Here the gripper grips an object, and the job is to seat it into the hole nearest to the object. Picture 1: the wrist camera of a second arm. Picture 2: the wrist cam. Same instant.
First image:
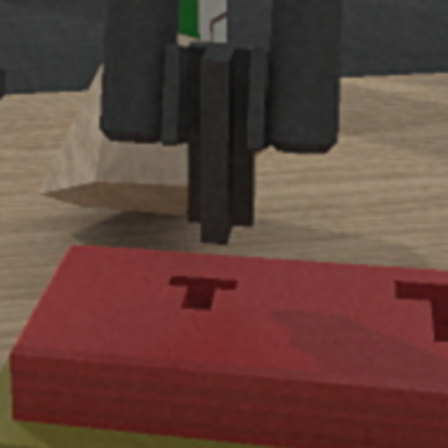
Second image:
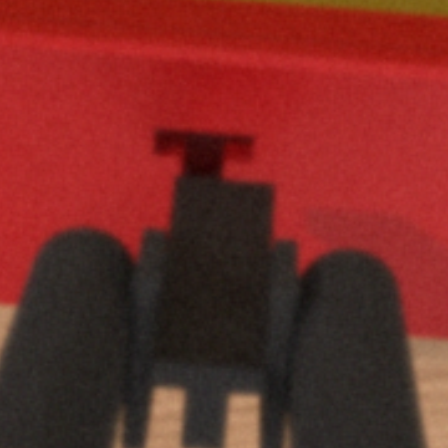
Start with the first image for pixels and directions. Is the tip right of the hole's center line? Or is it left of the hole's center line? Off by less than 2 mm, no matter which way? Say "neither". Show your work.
Tip at [218, 230], hole at [200, 293]
Gap along the axis ≈ 9.4 mm
Pushed straight in, it lands at [218, 290]
Its miss has a component of 18.7 px right
Scale that way ≈ 6.87 px/mm
Offset = 18.7 / 6.87 = 2.7 mm
Final answer: right
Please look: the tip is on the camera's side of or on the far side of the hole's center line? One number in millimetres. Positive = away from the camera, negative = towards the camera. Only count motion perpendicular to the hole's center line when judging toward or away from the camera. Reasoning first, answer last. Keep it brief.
The first image: tip at [218, 230], hole at [200, 293]
The second image: tip at [222, 219], hole at [201, 173]
Let g be the gap along the axis, d the offset away from the first image's camera, and s the offset to the right in the first image
s ≈ 2.7 mm
In the first image it looks 8.9 mm out along the axis: 0.89 g + 0.46 d = 8.9
In the second image it looks 4.2 mm out along the axis: 0.58 g - 0.8 d - 0.15 s = 4.2
Solving: g = 9.4 mm, d = 1.1 mm
Final answer: 1.1
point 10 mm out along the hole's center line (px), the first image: [199, 229]
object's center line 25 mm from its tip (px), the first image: [219, 64]
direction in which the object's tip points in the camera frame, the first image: [0.02, 0.97, 0.23]
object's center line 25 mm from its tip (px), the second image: [207, 393]
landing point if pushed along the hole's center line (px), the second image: [227, 163]
